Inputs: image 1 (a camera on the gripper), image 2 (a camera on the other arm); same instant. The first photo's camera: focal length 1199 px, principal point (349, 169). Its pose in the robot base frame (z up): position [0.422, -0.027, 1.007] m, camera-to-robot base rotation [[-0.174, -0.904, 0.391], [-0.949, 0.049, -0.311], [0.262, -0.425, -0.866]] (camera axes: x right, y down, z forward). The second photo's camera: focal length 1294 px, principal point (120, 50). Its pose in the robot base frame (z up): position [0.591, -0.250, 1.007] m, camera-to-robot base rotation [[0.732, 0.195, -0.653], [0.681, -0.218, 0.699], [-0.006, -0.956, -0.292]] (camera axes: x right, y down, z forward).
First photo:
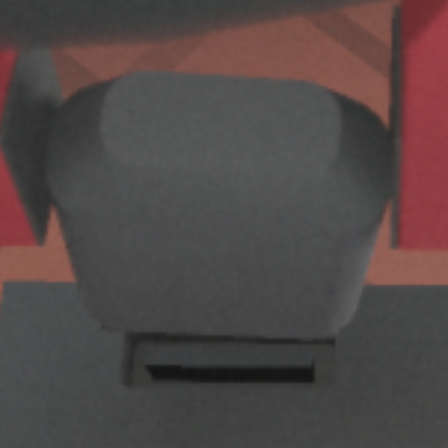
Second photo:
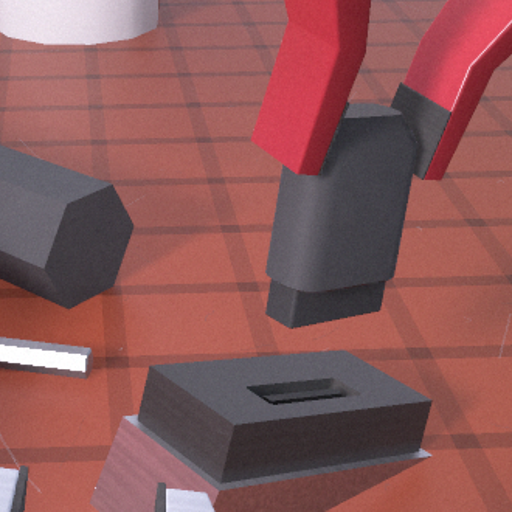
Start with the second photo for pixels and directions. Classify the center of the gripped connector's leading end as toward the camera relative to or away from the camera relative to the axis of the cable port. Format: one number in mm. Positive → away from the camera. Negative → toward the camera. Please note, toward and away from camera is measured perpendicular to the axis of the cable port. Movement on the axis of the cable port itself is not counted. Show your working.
The second photo: tip at (323, 312), cable port at (304, 390)
The first photo: tip at (220, 302), cable port at (228, 355)
Let g be the gap along the axis, d the offset away from the second photo's camera, and s the offset to the right in the second photo
s ≈ 0.0 mm
In the second photo it looks 15.6 mm out along the axis: 0.94 g + 0.34 d = 15.6
In the first photo it looks 1.0 mm across the axis (right is positive): -0.94 d - 0.34 s = 1.0
Solving: g = 17.0 mm, d = -1.1 mm
Answer: -1.1
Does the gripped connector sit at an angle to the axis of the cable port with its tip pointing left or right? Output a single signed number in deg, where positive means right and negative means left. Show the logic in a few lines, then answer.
Tip at (323, 312)
30 mm back along its center line: (348, 168)
If it were straight, that would be at (359, 168)
The difference has a component of 10.4 px left
At about 5.23 px/mm, that's 10.4 / 5.23 = 2.0 mm
Its rear end leans asin(2.0 / 30) = 4° that way, so its tip points right
Answer: 4
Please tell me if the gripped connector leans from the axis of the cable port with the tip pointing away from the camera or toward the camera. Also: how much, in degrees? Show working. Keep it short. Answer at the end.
If it were straight, the gripped connector would be seen about 73° from end-on
It's seen about 69° from end-on
Its rear end leans 73 - 69 = 4° toward the camera, so its tip points away from the camera
Answer: Away, 4°
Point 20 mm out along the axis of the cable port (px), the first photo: (210, 298)
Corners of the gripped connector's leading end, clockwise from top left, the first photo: (106, 264), (337, 275), (336, 341), (99, 330)
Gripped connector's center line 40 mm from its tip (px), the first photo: (222, 132)
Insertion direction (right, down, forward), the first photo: [0.01, 0.44, 0.90]
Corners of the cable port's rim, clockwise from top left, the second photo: (243, 386), (334, 377), (363, 394), (271, 405)
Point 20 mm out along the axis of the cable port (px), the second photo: (327, 297)
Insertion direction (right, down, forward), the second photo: [-0.21, 0.97, 0.13]
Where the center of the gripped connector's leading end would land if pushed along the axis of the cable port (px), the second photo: (304, 392)
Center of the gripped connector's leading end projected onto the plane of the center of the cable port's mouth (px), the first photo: (235, 350)
